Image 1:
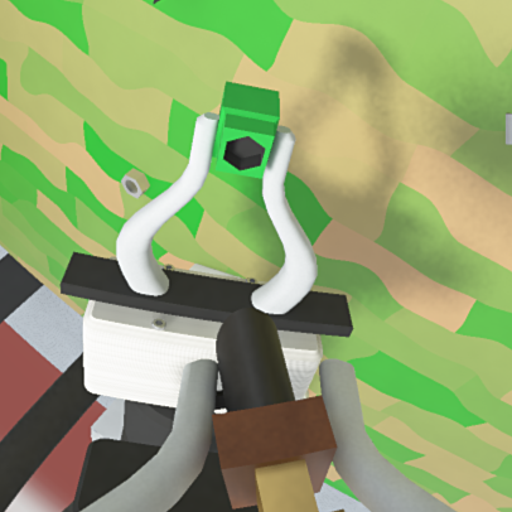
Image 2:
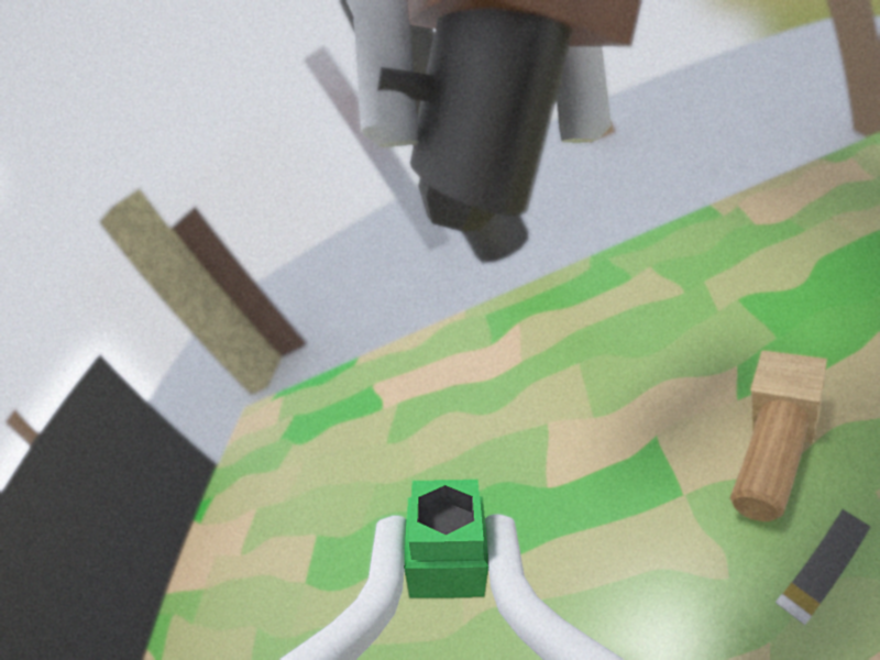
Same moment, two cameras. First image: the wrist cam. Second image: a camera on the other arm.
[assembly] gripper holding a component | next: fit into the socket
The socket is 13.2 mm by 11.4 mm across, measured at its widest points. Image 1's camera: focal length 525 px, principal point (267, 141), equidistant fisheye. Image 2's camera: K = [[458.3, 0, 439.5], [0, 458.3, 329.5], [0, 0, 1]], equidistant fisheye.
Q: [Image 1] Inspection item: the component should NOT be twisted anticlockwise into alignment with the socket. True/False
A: True
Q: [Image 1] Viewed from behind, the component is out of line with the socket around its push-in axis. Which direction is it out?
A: Counterclockwise
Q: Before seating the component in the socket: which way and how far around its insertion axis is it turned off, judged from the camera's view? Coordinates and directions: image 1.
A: counterclockwise 13°
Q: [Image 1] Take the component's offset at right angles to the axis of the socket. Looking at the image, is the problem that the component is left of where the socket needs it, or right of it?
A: It's right of it.
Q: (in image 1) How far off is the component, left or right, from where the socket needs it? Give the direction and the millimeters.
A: 1.7 mm right
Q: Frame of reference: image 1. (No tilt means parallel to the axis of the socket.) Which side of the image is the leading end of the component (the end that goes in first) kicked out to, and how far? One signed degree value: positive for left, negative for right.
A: 12°
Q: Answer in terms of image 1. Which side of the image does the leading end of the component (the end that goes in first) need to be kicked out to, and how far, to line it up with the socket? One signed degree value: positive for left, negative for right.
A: -12°
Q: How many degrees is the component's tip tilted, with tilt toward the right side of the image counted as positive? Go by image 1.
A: -12°
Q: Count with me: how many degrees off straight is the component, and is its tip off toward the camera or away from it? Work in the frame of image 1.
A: 2 degrees, toward the camera.
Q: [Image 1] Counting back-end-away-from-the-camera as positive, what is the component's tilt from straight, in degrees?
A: 2 degrees
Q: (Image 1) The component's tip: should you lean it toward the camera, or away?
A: away
